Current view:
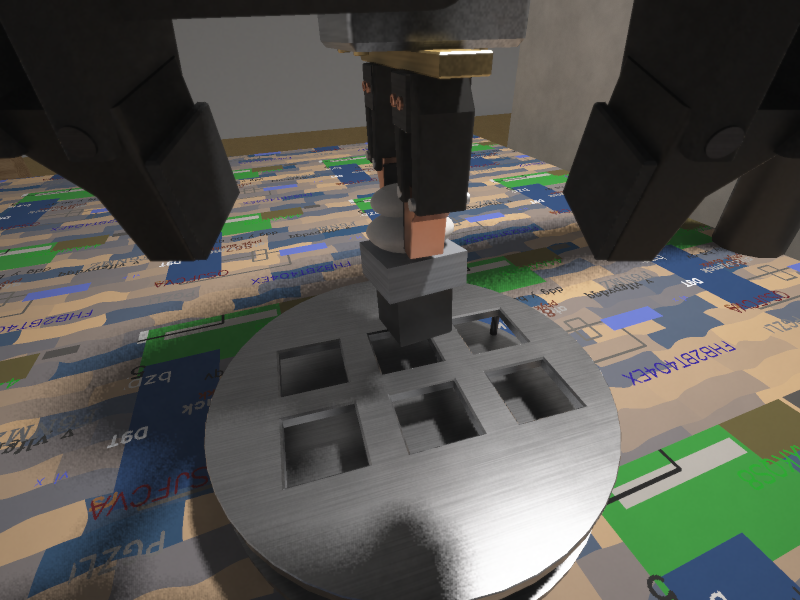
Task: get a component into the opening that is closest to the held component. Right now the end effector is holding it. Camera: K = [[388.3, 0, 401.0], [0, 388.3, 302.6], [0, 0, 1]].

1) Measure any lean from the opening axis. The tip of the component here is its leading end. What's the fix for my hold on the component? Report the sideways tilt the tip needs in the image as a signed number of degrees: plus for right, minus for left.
-2°
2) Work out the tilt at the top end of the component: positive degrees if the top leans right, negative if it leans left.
-2°
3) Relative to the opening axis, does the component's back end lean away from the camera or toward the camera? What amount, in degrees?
away, 5°
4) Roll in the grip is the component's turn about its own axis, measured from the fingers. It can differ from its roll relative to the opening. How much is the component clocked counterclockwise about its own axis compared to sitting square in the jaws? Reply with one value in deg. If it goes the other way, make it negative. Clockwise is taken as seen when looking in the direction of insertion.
+8
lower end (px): (414, 326)
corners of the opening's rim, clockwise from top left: (368, 334), (422, 323), (443, 359), (382, 373)
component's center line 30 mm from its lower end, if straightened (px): (414, 279)
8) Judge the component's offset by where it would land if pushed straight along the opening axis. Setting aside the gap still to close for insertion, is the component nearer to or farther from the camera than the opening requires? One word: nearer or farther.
farther
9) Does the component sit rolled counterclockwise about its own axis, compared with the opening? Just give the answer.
yes
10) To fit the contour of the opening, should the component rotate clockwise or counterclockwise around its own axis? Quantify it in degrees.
clockwise, 8°
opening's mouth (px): (404, 346)
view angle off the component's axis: 57°
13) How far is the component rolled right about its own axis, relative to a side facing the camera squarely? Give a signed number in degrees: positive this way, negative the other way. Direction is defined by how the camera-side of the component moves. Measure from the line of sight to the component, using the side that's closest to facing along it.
+24
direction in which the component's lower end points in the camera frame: [0.05, 0.87, 0.49]
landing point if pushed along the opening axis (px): (414, 344)
